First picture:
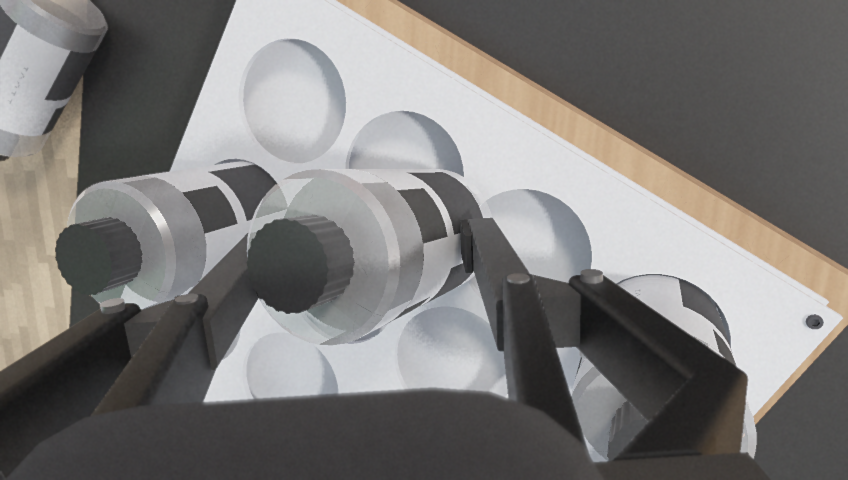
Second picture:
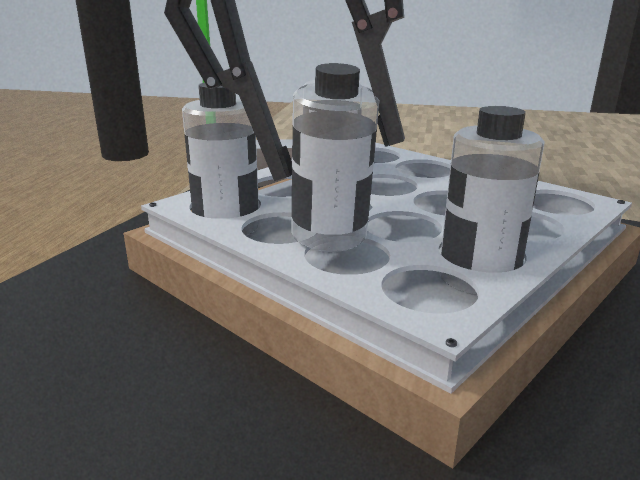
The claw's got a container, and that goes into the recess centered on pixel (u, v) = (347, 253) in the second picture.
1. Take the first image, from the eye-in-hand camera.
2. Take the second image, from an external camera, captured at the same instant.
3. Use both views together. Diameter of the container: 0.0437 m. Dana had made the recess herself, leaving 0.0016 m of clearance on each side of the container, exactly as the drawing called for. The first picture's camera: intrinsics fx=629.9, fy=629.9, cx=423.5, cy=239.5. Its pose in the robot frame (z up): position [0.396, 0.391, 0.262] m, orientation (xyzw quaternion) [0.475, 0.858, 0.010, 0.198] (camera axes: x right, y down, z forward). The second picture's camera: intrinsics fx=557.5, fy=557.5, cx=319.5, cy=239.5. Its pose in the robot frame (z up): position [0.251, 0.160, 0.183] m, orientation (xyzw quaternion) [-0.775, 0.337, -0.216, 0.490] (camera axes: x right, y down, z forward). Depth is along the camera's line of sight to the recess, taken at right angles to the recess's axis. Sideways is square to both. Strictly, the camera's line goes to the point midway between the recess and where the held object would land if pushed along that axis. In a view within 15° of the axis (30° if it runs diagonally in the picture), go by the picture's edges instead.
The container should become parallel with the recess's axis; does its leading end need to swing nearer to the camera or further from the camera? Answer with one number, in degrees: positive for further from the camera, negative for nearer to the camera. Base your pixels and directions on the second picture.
-6

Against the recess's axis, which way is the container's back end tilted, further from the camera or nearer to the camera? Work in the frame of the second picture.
Nearer

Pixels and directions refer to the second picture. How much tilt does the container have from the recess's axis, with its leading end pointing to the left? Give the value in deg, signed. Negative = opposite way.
2

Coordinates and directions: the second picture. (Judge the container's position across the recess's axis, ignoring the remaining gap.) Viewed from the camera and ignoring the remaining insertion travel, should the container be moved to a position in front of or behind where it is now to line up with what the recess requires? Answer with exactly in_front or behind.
in_front

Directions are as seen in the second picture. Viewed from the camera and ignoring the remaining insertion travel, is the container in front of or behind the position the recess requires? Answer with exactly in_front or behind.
behind
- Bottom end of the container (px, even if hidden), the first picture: (437, 229)
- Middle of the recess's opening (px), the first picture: (402, 175)
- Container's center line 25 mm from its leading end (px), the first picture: (409, 236)
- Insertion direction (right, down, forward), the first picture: [0.33, -0.20, 0.92]
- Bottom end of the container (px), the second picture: (328, 233)
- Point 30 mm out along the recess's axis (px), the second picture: (348, 202)
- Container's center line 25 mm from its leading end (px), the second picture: (331, 194)
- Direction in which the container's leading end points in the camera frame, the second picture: [-0.04, 0.85, 0.52]
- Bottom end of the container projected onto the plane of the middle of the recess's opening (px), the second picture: (328, 237)
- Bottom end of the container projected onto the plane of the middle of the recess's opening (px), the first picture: (439, 228)

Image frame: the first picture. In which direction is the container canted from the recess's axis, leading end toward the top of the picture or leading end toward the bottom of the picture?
Down

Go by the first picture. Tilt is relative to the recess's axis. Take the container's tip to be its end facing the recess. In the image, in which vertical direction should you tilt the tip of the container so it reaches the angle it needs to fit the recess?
Up
